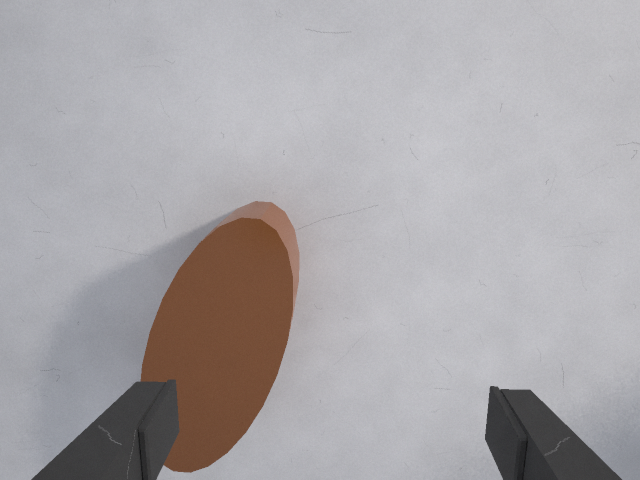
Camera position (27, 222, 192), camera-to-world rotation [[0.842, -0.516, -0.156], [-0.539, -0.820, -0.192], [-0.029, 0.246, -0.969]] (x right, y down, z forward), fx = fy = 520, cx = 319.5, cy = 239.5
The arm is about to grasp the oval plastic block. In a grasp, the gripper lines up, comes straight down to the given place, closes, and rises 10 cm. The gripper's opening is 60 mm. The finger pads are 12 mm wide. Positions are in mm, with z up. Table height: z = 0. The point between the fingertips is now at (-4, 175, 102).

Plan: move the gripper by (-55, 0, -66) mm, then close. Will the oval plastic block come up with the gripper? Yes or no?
No

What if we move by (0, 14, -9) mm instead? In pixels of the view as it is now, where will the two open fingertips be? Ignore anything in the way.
(151, 330) and (442, 336)

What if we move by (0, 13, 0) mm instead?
(137, 353) and (453, 359)
